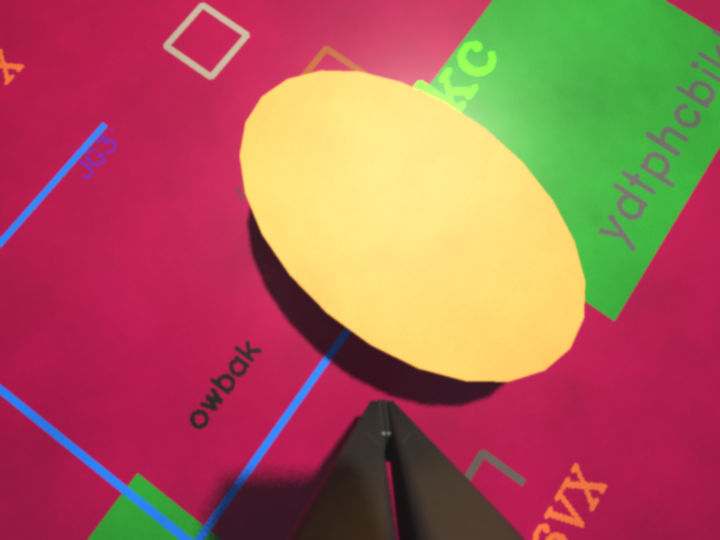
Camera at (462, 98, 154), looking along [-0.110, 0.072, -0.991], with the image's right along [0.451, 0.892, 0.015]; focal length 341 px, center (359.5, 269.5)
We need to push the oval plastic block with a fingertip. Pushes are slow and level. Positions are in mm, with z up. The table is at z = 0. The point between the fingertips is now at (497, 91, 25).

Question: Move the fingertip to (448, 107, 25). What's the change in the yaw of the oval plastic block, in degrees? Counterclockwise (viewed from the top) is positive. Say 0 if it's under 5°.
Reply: -12

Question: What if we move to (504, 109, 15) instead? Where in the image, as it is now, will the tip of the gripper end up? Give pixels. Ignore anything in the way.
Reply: (428, 398)

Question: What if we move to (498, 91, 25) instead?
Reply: (382, 414)

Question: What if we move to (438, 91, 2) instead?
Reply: (316, 274)
